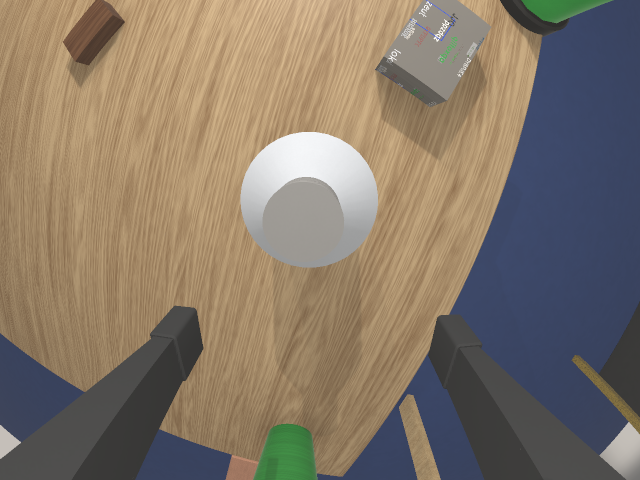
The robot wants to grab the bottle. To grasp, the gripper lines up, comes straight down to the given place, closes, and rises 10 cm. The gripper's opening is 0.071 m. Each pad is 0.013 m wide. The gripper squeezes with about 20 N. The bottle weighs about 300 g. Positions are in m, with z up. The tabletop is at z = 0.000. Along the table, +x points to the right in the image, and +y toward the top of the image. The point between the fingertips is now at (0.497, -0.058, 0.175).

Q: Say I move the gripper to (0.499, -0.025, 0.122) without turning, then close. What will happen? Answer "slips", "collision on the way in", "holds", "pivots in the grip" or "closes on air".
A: holds

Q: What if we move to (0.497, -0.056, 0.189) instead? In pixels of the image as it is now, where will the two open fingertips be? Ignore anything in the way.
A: (182, 348) and (448, 357)

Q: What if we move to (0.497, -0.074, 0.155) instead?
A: (225, 336) and (409, 341)

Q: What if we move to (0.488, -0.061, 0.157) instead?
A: (195, 308) and (390, 316)

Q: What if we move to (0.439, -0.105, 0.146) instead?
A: (134, 364) and (267, 384)
